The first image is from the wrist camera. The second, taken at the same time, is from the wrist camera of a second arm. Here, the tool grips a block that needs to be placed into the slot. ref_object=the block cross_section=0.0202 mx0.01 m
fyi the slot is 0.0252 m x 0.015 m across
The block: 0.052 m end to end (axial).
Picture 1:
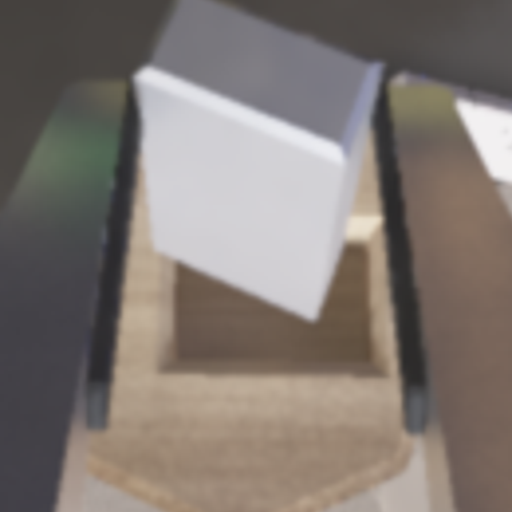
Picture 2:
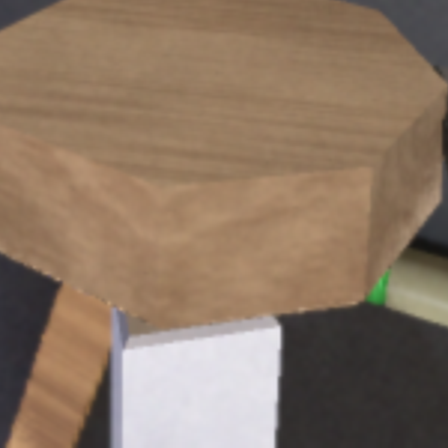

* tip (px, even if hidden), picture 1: (249, 245)
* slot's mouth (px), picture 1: (272, 293)
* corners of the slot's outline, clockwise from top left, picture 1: (175, 229), (369, 232), (374, 360), (171, 357)
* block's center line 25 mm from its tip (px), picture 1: (253, 171)
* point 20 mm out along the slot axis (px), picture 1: (274, 265)
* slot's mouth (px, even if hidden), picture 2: (173, 186)
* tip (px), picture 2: (195, 301)
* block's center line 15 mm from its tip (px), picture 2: (192, 394)
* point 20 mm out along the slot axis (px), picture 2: (169, 331)
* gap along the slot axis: 17 mm
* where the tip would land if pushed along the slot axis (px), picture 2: (199, 178)
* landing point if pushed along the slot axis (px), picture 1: (250, 271)
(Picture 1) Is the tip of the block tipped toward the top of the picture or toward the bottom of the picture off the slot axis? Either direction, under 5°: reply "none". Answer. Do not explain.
down
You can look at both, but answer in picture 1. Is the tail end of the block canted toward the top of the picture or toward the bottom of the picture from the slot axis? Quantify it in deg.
7° up
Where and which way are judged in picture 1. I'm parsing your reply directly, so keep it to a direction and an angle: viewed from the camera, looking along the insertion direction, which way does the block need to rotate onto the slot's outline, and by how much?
counterclockwise 22°
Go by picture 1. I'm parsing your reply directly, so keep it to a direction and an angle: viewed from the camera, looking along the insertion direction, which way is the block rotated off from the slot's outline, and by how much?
clockwise 22°
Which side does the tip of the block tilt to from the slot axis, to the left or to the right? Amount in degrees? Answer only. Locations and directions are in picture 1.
1° left
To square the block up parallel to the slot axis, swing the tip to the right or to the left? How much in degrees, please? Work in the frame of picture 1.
1° right
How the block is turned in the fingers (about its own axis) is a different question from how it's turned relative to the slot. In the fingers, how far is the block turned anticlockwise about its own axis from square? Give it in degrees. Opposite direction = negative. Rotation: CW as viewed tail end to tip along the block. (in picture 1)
-22
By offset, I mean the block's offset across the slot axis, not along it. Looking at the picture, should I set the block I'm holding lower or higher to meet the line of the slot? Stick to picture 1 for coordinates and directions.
lower
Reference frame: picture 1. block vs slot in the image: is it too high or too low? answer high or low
high
